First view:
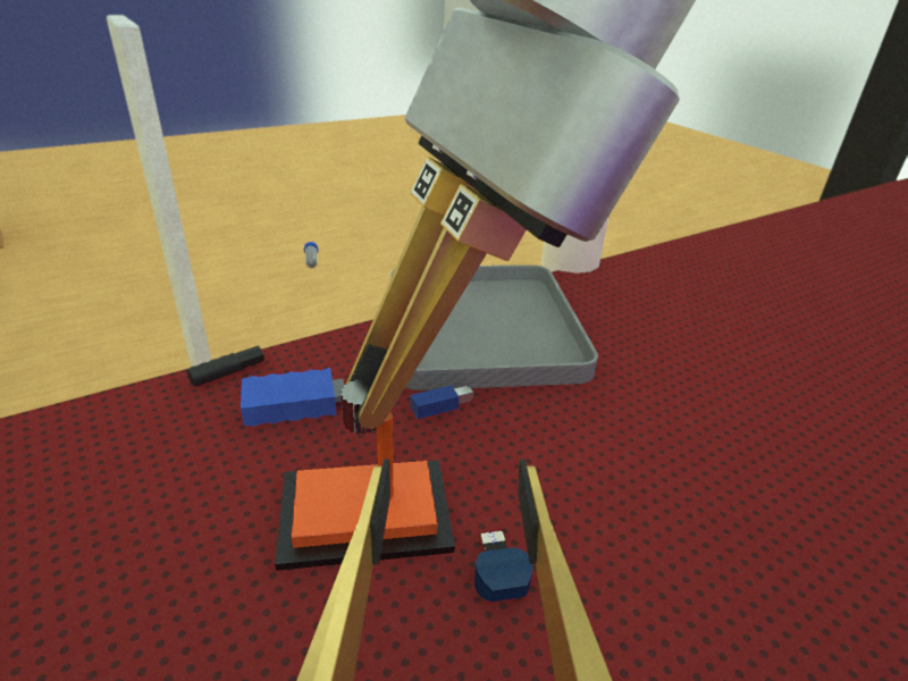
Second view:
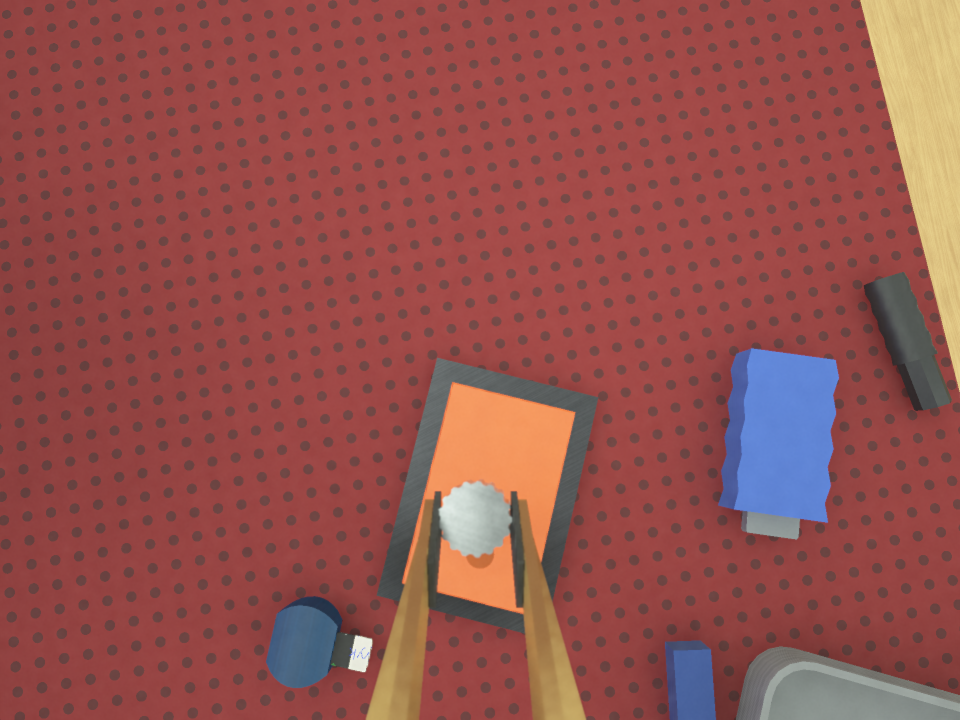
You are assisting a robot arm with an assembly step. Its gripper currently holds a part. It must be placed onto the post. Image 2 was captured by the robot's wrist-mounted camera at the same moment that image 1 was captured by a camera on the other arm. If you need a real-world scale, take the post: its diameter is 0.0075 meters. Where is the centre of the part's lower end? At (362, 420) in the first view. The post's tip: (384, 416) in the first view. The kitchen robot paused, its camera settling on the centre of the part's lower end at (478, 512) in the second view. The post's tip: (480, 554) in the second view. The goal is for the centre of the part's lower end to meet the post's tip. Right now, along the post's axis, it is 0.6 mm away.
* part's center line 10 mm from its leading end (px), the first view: (361, 404)
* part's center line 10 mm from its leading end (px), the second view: (476, 516)
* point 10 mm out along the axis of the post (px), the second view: (480, 560)
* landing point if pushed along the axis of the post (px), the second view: (478, 512)
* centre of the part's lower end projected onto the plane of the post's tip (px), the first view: (362, 421)

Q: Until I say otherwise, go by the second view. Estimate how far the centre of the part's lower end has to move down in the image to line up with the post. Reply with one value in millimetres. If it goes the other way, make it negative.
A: 10.6

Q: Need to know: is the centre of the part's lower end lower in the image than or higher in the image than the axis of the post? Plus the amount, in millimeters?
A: 10.6 mm higher

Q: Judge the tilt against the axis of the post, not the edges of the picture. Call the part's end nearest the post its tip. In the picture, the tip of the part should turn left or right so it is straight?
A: left

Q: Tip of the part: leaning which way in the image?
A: Right

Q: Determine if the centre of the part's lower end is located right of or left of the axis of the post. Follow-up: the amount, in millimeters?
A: 0.5 mm left

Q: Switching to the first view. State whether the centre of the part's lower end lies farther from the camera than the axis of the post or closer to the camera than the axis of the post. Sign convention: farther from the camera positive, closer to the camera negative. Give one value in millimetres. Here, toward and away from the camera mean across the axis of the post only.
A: -3.2

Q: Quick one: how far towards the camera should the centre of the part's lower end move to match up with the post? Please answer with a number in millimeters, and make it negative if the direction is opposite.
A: -3.2
